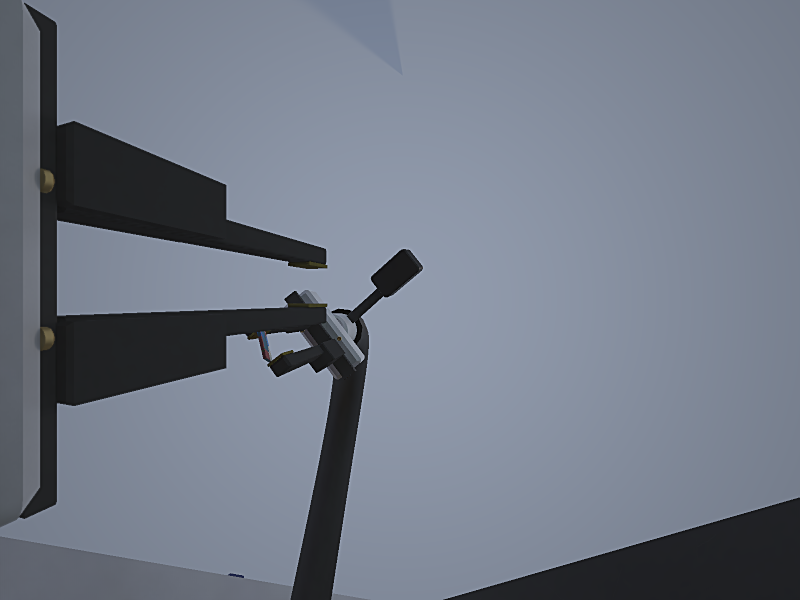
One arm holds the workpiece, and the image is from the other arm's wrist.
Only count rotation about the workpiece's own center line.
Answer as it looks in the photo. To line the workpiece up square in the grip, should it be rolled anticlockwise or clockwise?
anticlockwise

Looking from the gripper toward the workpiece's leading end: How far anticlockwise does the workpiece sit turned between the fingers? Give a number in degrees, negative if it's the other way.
21
